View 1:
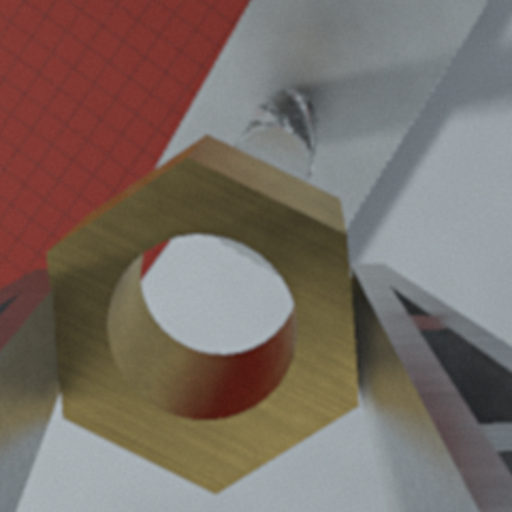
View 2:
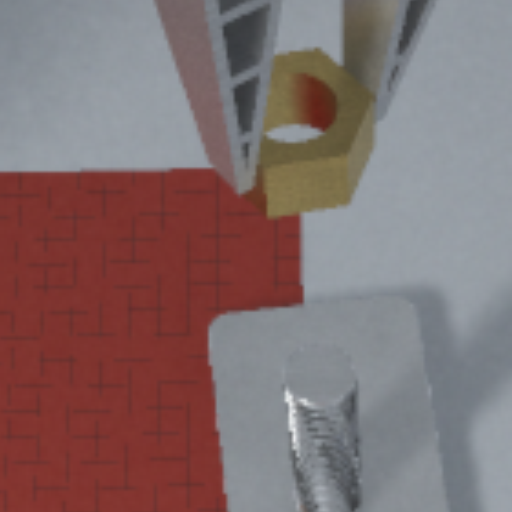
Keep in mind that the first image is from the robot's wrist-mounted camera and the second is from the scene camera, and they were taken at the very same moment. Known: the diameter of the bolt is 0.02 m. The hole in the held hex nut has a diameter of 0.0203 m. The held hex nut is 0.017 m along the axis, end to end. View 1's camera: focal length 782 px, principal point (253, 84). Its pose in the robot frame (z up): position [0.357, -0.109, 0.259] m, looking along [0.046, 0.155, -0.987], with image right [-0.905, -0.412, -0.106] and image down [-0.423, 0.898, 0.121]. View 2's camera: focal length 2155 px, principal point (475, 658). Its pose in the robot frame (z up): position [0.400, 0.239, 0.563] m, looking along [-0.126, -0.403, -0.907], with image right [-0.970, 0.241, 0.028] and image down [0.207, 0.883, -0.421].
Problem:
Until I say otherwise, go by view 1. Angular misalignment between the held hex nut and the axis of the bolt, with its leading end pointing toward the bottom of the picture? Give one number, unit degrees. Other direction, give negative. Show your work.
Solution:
Leading end at (219, 276)
10 mm back along its center line: (209, 304)
If it were straight, that would be at (206, 308)
The difference has a component of 3.5 px toward the top of the picture
At about 8.32 px/mm, that's 3.5 / 8.32 = 0.4 mm
Its back end leans asin(0.4 / 10) = 2° that way, so its leading end points toward the bottom of the picture
Answer: 2
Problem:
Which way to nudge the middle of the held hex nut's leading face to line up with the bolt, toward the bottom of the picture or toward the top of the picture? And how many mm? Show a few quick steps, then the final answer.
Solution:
Leading end at (219, 276), bolt at (270, 166)
Gap along the axis ≈ 84.0 mm
Pushed straight on, it lands at (272, 146)
Its miss has a component of 20.2 px toward the top of the picture
Scale that way ≈ 4.19 px/mm
Offset = 20.2 / 4.19 = 4.8 mm
Answer: Down, 4.8 mm
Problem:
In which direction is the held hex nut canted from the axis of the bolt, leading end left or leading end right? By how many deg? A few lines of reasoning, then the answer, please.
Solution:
Leading end at (219, 276)
10 mm back along its center line: (209, 304)
If it were straight, that would be at (206, 308)
The difference has a component of 3.6 px right
At about 8.59 px/mm, that's 3.6 / 8.59 = 0.4 mm
Its back end leans asin(0.4 / 10) = 2° that way, so its leading end points left
Answer: Left, 2°
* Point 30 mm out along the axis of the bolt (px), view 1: (257, 200)
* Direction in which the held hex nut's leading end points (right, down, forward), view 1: [0.06, -0.08, 0.99]
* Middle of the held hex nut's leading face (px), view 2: (295, 158)
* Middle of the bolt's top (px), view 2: (319, 373)
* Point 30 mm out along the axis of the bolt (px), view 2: (315, 308)
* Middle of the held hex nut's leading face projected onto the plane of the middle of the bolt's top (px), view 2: (310, 360)
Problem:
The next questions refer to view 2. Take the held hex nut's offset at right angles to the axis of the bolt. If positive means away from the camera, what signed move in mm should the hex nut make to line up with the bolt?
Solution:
-4.4 mm
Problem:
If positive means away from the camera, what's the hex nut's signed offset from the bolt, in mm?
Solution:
+4.4 mm
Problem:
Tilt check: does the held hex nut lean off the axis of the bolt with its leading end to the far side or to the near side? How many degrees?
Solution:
Near side, 3°
